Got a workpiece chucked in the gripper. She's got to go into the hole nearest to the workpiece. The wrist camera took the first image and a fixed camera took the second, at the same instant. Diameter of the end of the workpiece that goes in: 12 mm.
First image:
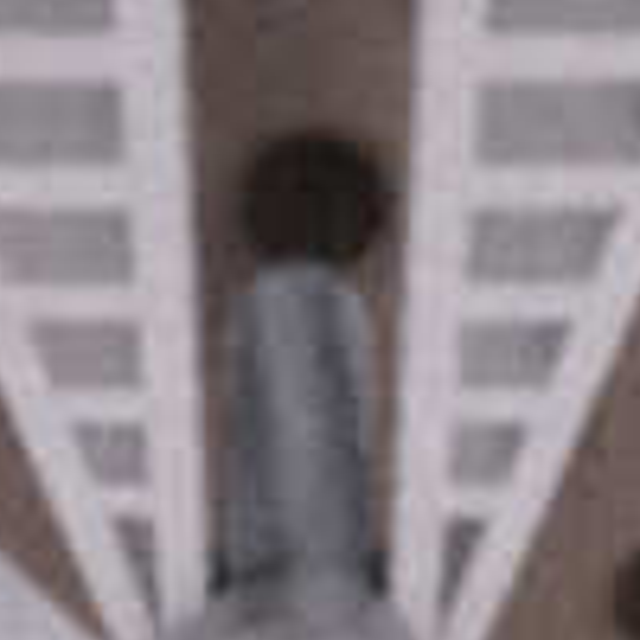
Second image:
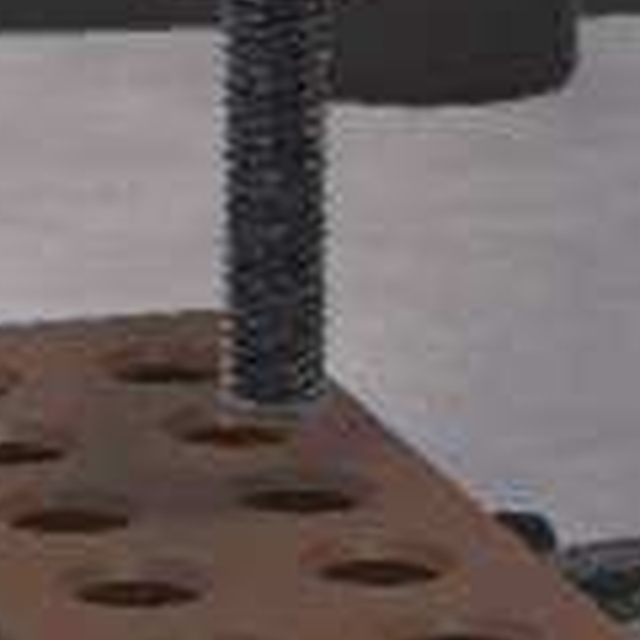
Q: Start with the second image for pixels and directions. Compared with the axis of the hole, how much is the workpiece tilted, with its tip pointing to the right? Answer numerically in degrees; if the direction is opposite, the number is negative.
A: 0

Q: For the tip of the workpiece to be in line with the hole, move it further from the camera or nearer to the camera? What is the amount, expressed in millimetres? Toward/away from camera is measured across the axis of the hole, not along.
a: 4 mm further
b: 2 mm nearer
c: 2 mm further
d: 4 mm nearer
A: a

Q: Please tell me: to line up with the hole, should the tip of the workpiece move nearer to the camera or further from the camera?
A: further

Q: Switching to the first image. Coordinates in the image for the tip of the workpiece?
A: (298, 327)

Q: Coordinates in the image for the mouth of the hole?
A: (312, 213)

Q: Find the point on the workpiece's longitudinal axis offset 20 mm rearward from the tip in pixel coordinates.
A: (298, 434)

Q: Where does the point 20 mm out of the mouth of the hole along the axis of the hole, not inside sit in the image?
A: (313, 308)

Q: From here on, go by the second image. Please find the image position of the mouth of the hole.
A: (303, 490)

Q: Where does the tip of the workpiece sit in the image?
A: (273, 399)

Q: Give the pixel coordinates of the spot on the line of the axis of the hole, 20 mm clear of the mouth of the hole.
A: (305, 316)

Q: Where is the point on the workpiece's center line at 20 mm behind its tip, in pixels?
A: (274, 223)

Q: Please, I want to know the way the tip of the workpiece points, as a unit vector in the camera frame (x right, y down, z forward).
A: [-0.01, 0.95, 0.30]

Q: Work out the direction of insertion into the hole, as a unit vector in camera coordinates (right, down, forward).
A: [-0.01, 0.96, 0.29]

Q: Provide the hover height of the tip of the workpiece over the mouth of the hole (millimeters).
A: 12 mm

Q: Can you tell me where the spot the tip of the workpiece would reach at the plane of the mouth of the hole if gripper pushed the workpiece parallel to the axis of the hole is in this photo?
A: (273, 501)

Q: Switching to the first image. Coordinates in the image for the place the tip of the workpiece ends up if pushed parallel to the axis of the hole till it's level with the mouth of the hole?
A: (298, 271)

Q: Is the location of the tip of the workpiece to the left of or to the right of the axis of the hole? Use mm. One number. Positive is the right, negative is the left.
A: -1
